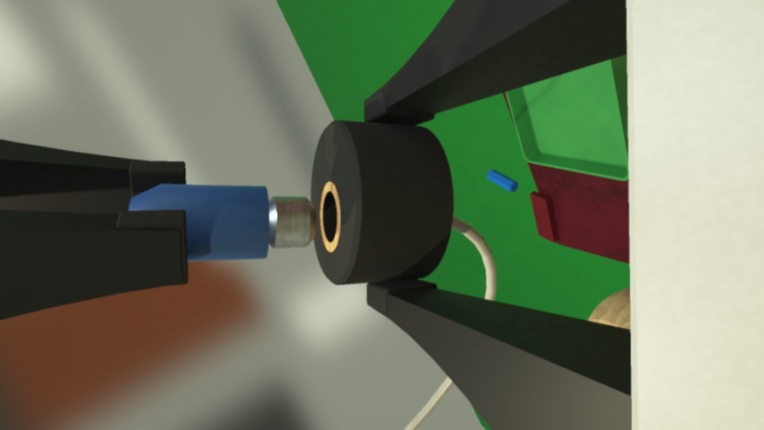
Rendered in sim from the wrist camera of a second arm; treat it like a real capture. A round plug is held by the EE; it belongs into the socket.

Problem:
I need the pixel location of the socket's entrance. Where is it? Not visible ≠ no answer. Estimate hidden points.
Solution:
(329, 216)
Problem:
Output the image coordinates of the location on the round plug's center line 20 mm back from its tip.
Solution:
(243, 222)
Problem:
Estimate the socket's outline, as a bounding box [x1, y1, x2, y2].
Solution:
[322, 191, 337, 242]
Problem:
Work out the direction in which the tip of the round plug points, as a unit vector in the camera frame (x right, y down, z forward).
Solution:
[0.93, 0.00, 0.36]
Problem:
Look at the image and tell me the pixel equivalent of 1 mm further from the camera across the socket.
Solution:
0.9
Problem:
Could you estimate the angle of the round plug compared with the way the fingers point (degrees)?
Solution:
3
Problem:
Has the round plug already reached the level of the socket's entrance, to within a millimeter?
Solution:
No
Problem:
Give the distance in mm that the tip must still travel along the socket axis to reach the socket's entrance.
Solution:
5.7 mm
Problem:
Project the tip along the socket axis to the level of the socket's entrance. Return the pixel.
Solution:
(330, 221)
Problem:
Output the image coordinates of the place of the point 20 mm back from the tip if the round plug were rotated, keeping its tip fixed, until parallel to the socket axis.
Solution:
(243, 223)
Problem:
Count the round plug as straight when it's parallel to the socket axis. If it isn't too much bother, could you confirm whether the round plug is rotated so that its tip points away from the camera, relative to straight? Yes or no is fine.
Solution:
No
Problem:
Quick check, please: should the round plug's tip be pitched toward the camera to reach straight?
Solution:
No
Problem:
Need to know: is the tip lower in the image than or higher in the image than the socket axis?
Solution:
Lower
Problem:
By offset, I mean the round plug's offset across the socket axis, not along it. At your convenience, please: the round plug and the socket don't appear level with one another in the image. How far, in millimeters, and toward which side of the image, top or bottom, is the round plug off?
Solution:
Toward the bottom, 1.5 mm
